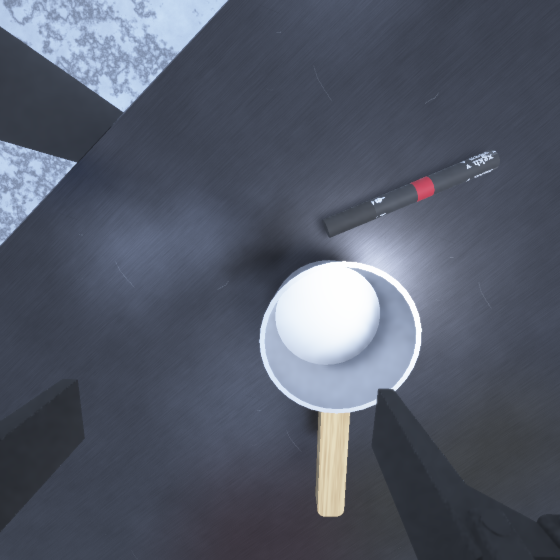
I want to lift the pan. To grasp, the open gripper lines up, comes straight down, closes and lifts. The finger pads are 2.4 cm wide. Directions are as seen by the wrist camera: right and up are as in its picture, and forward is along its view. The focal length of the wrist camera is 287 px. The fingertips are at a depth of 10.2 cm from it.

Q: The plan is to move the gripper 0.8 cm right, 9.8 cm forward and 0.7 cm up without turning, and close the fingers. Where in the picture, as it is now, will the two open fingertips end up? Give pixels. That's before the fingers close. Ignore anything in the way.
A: (189, 336) and (339, 341)

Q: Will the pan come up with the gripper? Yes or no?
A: No

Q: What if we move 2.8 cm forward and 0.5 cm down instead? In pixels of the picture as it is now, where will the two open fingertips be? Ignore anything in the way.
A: (124, 394) and (354, 400)

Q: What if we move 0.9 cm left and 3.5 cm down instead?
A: (54, 509) and (347, 516)

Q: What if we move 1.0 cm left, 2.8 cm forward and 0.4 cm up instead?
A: (102, 373) and (332, 380)
